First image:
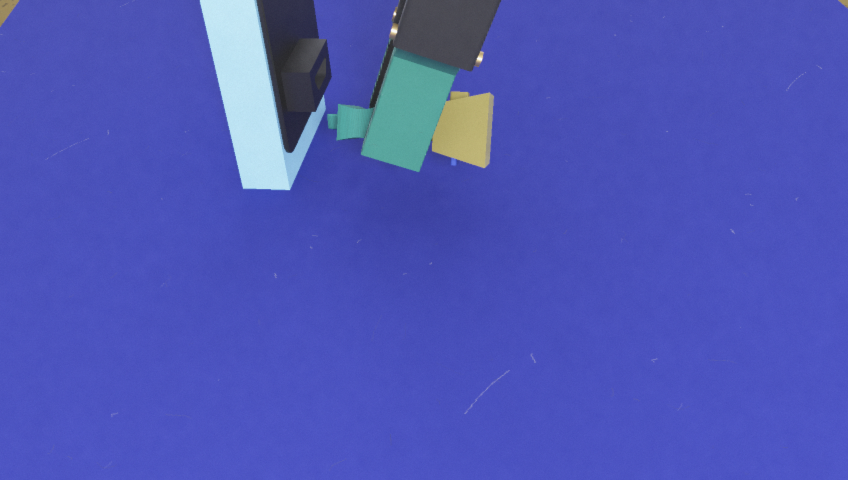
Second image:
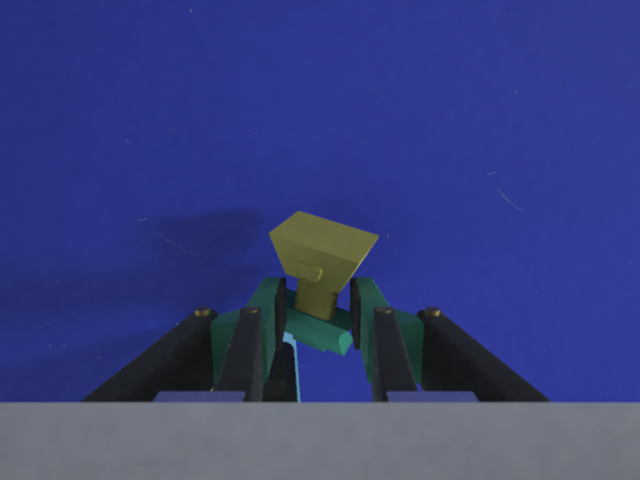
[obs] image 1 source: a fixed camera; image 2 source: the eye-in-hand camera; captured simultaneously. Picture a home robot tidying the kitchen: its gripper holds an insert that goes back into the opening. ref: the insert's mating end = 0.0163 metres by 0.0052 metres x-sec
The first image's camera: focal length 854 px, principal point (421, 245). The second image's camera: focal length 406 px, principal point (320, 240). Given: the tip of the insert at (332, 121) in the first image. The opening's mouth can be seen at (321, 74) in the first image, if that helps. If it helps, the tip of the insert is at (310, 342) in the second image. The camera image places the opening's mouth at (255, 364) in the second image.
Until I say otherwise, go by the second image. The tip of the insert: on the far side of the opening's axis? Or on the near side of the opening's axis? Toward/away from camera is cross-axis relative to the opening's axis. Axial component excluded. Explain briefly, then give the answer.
The second image: tip at (310, 342), opening at (255, 364)
The first image: tip at (332, 121), opening at (321, 74)
Let g be the gap along the axis, d the offset away from the second image's camera, and s the offset to the right in the second image
s ≈ 23.4 mm
In the second image it looks 10.3 mm out along the axis: 0.65 g + 0.75 d - 0.07 s = 10.3
In the first image it looks 3.7 mm out along the axis: 0.97 g + 0.1 d - 0.24 s = 3.7
Solving: g = 8.7 mm, d = 8.3 mm
Answer: far side
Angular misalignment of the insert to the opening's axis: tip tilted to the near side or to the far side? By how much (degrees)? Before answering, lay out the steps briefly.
Tip at (310, 342)
50 mm back along its center line: (323, 246)
If it were straight, that would be at (325, 249)
The difference has a component of 2.8 px to the far side
At about 1.39 px/mm, that's 2.8 / 1.39 = 2.0 mm
Its tail end leans asin(2.0 / 50) = 2° that way, so its tip points to the near side
Answer: 2 degrees to the near side
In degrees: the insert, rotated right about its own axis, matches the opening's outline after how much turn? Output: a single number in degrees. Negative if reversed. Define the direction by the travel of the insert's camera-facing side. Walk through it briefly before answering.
Across its tip, its midline runs from (295, 335) to (325, 348)
Matched to the opening, that would run from (293, 341) to (327, 342)
So it's rolled about 31° left
Answer: 31
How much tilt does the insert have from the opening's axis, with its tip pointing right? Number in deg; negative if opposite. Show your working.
Tip at (310, 342)
50 mm back along its center line: (323, 246)
If it were straight, that would be at (325, 249)
The difference has a component of 1.4 px left
At about 2.57 px/mm, that's 1.4 / 2.57 = 0.5 mm
Its tail end leans asin(0.5 / 50) = 1° that way, so its tip points right
Answer: 1
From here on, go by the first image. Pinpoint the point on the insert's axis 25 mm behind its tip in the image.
(402, 125)
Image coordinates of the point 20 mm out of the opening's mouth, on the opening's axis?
(373, 75)
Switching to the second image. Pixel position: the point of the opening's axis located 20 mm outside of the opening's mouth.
(257, 332)
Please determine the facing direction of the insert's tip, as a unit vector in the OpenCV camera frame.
[-0.12, 0.87, 0.49]
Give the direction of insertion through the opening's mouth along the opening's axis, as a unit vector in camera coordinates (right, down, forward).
[-0.13, 0.84, 0.52]
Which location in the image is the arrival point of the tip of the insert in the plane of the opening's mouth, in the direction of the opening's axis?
(308, 355)
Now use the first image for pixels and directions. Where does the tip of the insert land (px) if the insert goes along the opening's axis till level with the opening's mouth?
(307, 120)
